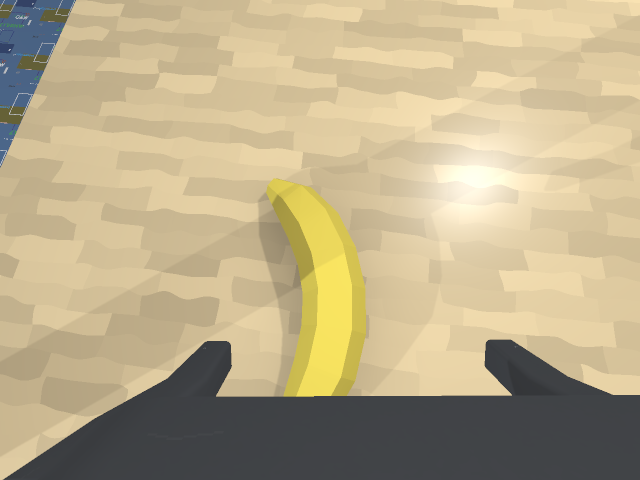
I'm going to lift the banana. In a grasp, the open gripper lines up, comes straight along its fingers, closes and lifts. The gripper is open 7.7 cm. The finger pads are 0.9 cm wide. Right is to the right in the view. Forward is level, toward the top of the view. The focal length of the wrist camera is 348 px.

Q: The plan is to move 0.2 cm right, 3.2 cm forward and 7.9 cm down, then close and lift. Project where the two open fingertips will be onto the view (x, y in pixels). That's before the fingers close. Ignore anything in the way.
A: (275, 293) and (416, 292)

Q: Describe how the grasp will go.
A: It's held firmly, and lifts cleanly.

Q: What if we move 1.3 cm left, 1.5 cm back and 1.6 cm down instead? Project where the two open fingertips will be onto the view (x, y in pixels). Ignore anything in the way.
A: (202, 402) and (431, 401)

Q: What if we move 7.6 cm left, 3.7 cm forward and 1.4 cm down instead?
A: (49, 252) and (251, 251)

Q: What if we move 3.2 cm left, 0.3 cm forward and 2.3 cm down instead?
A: (163, 346) and (370, 345)

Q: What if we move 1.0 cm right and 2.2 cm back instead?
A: (259, 437) and (530, 436)

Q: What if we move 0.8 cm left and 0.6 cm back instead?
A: (202, 377) and (460, 375)

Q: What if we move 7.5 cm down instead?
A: (268, 355) and (420, 354)

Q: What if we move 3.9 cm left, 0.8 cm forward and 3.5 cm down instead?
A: (159, 333) and (348, 332)
